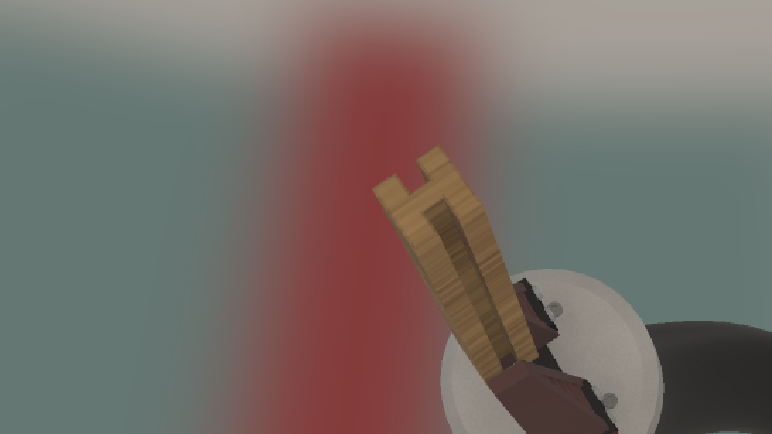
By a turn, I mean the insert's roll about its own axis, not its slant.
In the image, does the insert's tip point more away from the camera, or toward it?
toward
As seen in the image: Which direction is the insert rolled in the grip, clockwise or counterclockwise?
counterclockwise
